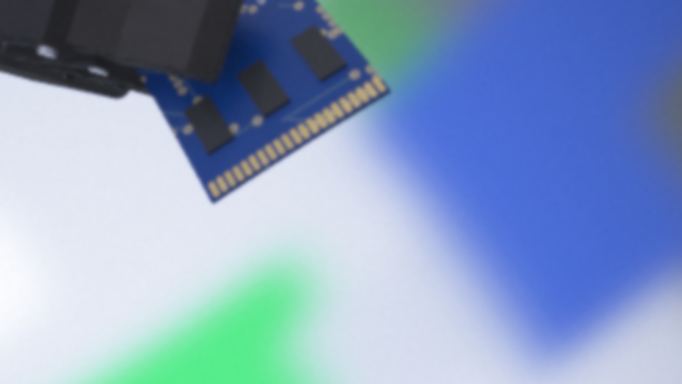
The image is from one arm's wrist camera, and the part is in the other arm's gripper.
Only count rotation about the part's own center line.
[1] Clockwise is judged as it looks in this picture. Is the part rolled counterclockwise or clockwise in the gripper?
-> clockwise
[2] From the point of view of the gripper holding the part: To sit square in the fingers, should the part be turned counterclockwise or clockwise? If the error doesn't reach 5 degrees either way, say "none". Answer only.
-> clockwise
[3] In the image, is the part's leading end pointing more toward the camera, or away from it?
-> toward
